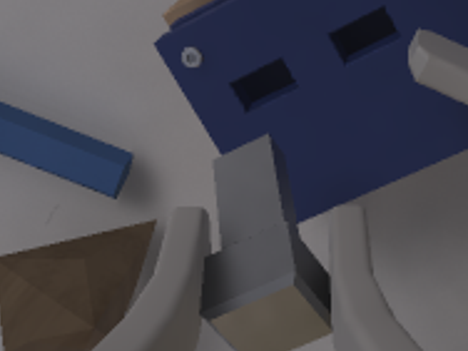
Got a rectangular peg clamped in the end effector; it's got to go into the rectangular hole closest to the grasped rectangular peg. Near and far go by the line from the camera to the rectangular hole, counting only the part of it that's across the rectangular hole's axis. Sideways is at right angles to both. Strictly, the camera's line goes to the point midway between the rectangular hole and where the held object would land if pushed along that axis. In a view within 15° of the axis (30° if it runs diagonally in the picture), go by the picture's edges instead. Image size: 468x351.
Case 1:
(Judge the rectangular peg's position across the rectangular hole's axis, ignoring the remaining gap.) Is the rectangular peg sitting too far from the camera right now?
Yes

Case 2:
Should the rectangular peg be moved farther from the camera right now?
No

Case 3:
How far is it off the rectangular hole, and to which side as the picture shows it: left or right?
3 mm to the right

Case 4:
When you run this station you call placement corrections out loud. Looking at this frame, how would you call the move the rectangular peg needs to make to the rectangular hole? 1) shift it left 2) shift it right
1

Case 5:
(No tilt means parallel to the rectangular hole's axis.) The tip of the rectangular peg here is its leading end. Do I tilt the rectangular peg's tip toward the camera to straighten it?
No.

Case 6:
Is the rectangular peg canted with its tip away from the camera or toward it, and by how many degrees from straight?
Tip toward the camera, 11°

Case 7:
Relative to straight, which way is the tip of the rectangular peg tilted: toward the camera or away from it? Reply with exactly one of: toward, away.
toward

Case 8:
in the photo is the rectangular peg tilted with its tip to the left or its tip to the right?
left

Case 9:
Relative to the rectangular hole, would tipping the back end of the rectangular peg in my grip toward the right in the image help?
No

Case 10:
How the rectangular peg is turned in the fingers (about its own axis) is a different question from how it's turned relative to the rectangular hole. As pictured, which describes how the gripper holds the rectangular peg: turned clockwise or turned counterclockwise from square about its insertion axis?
It's held turned counterclockwise from square.

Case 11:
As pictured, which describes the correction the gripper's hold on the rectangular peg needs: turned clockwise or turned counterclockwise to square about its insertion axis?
It needs to be turned clockwise.
